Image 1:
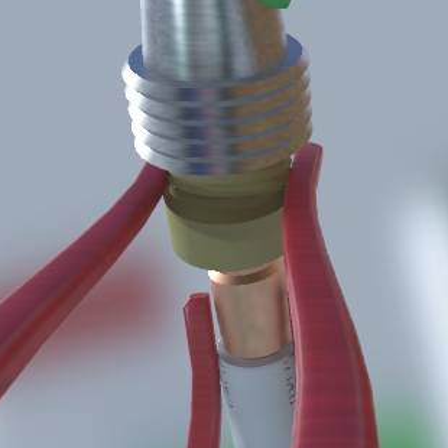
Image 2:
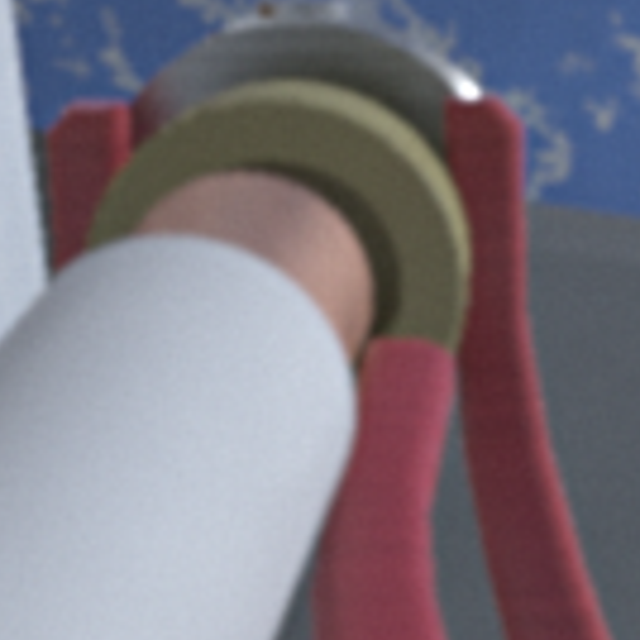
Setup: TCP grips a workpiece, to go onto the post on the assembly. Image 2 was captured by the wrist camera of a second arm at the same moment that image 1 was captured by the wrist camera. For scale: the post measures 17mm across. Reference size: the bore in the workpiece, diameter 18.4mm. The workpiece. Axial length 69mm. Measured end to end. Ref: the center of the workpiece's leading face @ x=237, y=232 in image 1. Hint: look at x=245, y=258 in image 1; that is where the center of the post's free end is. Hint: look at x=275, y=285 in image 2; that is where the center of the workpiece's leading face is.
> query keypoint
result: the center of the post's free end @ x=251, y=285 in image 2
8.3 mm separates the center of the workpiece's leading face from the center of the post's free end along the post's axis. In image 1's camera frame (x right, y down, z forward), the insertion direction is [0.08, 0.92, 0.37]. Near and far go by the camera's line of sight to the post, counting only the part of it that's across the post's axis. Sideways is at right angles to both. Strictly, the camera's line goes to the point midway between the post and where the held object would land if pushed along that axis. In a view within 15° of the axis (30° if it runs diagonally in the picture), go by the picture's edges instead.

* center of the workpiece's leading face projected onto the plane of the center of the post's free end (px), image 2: x=254, y=322
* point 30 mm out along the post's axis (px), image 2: x=321, y=171
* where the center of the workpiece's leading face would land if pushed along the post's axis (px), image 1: x=242, y=265
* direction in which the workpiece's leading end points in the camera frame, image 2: [0.09, 0.20, -0.98]
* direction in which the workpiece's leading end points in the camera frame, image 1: [-0.02, 0.87, 0.49]
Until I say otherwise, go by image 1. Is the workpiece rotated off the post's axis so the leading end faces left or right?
left
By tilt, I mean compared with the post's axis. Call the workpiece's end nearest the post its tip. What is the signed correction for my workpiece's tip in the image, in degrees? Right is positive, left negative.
3°
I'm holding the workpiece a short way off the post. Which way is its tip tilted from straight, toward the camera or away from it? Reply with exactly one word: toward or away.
away
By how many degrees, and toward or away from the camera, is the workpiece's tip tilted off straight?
9 degrees, away from the camera.
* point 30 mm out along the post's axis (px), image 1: x=223, y=134
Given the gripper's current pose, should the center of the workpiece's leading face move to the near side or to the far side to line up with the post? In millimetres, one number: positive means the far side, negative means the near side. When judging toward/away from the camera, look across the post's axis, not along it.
2.6
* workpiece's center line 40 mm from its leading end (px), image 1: x=217, y=60
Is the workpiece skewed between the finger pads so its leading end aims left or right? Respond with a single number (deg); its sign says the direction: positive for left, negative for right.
0
